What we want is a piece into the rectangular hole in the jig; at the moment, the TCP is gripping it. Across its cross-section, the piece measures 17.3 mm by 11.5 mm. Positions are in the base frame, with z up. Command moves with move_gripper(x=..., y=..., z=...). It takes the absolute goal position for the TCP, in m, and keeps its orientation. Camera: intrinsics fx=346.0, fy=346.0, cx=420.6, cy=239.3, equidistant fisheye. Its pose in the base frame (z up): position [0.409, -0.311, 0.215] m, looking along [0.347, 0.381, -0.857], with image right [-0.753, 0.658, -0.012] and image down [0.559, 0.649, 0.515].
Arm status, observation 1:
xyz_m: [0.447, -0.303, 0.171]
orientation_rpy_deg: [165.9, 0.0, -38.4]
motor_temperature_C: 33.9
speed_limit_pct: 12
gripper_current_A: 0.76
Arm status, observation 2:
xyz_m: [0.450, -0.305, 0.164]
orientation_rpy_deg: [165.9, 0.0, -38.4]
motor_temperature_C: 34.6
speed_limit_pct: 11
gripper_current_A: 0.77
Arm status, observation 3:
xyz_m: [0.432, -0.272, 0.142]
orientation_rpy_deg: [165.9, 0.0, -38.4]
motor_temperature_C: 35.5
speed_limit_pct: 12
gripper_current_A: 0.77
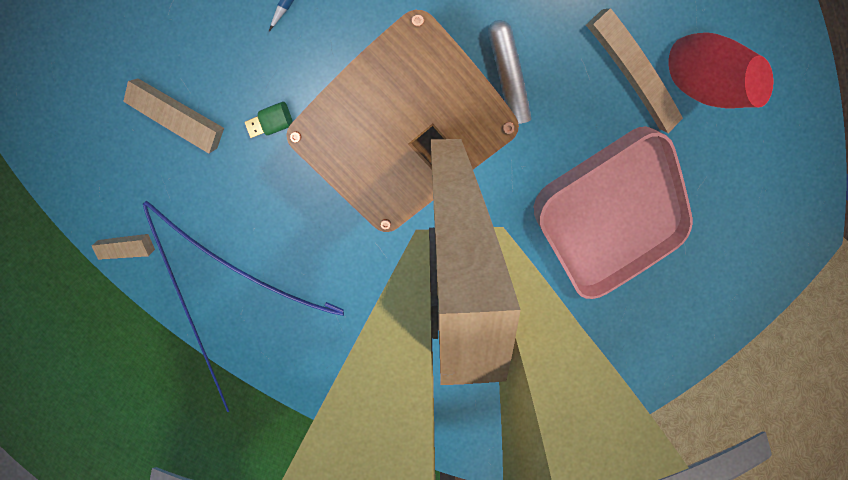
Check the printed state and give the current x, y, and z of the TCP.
[0.432, -0.272, 0.142]
